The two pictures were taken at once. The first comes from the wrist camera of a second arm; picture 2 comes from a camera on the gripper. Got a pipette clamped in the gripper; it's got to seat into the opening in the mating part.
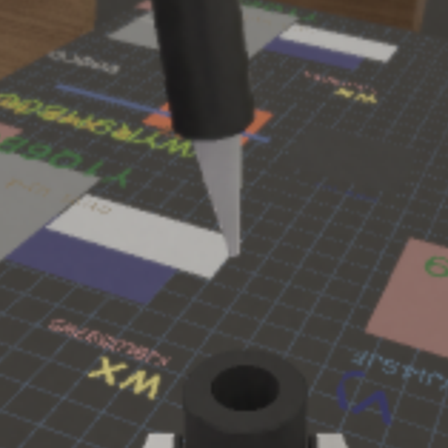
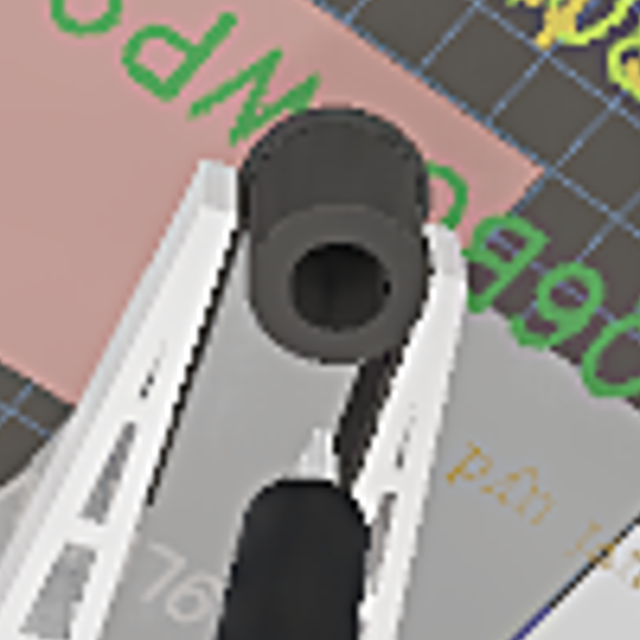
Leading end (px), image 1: [234, 253]
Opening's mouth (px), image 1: [245, 387]
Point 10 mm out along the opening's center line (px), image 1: [245, 338]
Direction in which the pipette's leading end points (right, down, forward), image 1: [0.13, 0.91, 0.38]
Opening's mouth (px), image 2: [338, 287]
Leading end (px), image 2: [323, 433]
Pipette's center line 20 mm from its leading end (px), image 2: [306, 530]
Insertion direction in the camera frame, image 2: [0.01, -0.42, 0.91]
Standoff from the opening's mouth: 27 mm
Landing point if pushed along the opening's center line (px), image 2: [318, 299]
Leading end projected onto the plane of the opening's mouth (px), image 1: [235, 396]

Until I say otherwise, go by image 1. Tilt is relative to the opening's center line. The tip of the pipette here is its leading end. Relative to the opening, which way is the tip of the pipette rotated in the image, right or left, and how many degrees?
Right, 7.4 degrees

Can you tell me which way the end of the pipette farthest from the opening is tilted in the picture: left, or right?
Left

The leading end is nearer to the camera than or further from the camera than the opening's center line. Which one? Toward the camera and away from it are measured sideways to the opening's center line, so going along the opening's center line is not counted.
Nearer

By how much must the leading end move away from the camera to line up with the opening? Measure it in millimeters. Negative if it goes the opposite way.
2

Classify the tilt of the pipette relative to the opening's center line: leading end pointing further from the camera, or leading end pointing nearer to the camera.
Nearer

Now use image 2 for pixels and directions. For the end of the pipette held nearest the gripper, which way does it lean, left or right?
left

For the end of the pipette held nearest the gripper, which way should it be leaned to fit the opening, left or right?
right
